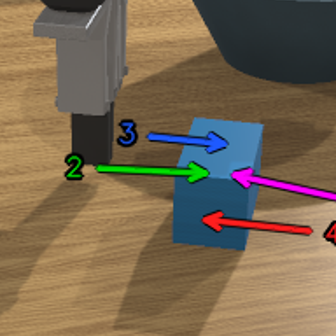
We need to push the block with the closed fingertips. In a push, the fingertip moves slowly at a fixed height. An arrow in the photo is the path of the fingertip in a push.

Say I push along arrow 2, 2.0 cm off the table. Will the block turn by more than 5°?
No
